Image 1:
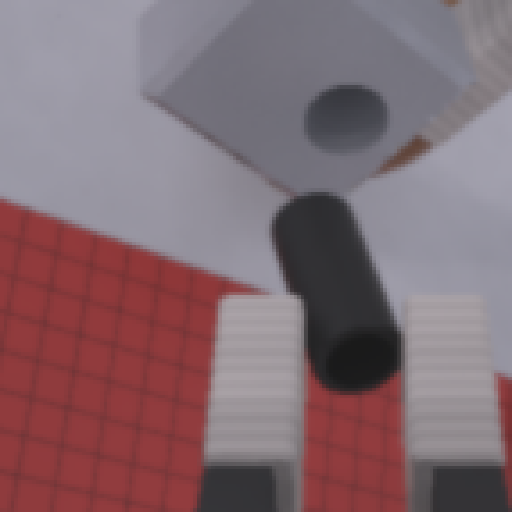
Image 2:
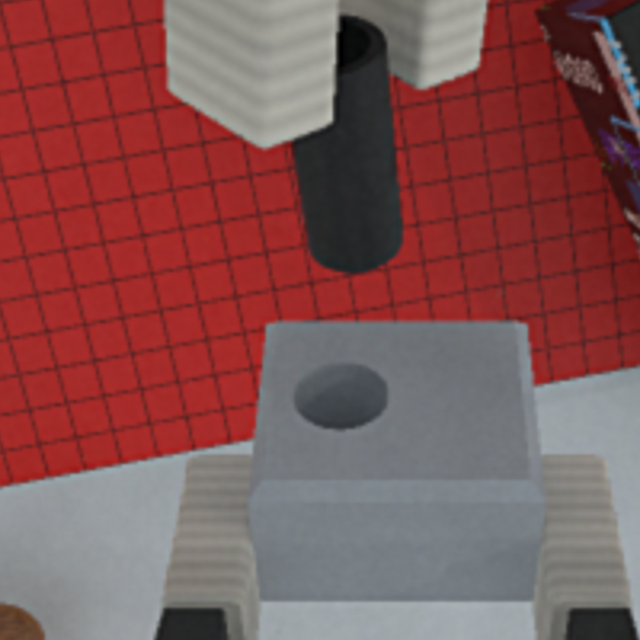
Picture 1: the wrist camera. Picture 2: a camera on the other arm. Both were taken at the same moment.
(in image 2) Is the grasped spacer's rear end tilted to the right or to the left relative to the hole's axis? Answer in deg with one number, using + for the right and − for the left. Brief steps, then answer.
Tip at (355, 239)
20 mm back along its center line: (335, 88)
If it were straight, that would be at (350, 76)
The difference has a component of 15.3 px to the left
At about 10.08 px/mm, that's 15.3 / 10.08 = 1.5 mm
Its rear end leans asin(1.5 / 20) = 4° that way, so its tip points to the right
Final answer: -4

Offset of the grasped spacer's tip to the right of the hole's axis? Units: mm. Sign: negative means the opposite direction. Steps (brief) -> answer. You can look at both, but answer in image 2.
Tip at (355, 239), hole at (341, 395)
Gap along the axis ≈ 17.5 mm
Pushed straight in, it lands at (358, 355)
Its miss has a component of 19.2 px to the right
Scale that way ≈ 8.35 px/mm
Offset = 19.2 / 8.35 = 2.3 mm
Final answer: 2.3

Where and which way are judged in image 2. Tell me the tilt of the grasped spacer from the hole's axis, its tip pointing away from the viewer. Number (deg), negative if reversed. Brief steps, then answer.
If it were straight, the grasped spacer would be seen about 53° from end-on
It's seen about 48° from end-on
Its rear end leans 53 - 48 = 5° toward the viewer, so its tip points away from the viewer
Final answer: 5

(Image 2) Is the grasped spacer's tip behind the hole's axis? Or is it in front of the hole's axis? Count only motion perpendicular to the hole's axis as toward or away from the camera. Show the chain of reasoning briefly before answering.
Image 2: tip at (355, 239), hole at (341, 395)
Image 1: tip at (312, 227), hole at (346, 120)
Let g be the gap along the axis, d the offset away from image 2's camera, and s the offset to the right in image 2
s ≈ 2.3 mm
In image 2 it looks 17.3 mm out along the axis: 0.72 g + 0.7 d - 0.01 s = 17.3
In image 1 it looks -6.7 mm across the axis (right is positive): -0.77 d - 0.64 s = -6.7
Solving: g = 17.5 mm, d = 6.8 mm
Final answer: behind
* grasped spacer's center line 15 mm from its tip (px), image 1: (340, 304)
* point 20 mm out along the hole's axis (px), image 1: (365, 213)
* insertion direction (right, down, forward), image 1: [-0.13, -0.64, 0.75]
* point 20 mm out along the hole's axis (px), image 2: (335, 260)
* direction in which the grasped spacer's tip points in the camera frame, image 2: [0.07, 0.61, 0.79]
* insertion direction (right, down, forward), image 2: [0.00, 0.69, 0.73]
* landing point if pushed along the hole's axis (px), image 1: (300, 146)
